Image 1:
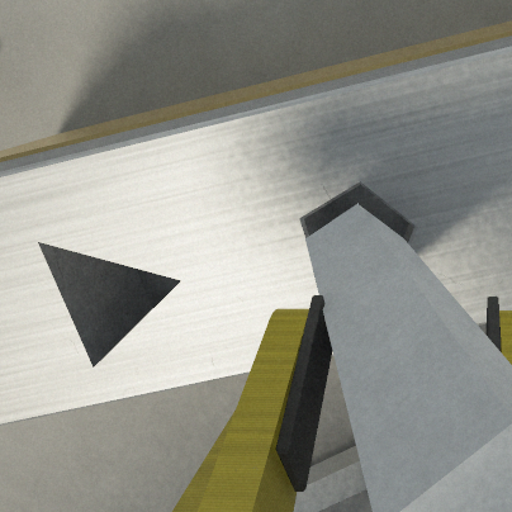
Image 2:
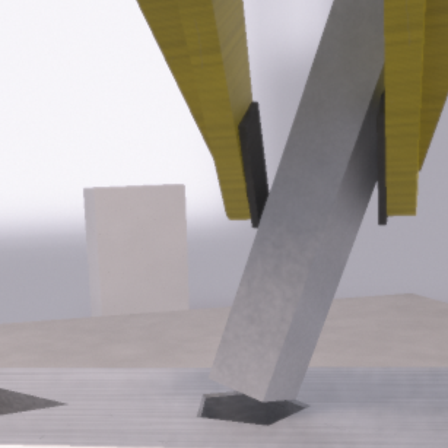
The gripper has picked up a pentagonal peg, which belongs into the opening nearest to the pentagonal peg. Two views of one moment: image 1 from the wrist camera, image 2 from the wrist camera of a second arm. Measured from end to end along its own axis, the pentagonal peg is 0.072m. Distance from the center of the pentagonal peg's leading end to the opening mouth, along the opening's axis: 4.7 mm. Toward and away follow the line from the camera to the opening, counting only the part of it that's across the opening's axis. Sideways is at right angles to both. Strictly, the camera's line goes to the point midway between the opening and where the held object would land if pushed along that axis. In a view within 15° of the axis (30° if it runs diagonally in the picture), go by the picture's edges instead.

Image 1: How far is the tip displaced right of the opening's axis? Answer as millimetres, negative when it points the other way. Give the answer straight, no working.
+0.5

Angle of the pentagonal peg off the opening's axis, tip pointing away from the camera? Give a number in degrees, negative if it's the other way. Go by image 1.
+13

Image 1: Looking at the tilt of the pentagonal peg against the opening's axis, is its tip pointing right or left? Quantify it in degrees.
left, 14°

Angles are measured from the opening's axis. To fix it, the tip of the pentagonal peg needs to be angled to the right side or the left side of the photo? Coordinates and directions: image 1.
It needs to be angled to the right side.
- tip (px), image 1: (354, 254)
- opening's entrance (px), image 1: (358, 241)
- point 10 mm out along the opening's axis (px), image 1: (348, 262)
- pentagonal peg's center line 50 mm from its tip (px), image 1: (422, 388)
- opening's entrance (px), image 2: (248, 405)
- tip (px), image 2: (248, 383)
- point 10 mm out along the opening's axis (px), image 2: (248, 355)
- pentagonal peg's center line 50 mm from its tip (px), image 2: (339, 122)
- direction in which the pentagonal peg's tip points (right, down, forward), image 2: [-0.28, 0.92, 0.26]
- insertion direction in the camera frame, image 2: [0.04, 0.97, 0.24]
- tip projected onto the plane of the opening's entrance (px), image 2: (248, 406)
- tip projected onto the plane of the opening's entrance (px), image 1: (359, 244)

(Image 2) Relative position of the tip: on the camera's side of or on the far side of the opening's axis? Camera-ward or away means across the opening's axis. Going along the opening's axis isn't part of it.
camera's side

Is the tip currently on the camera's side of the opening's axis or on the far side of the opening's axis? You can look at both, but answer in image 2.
camera's side
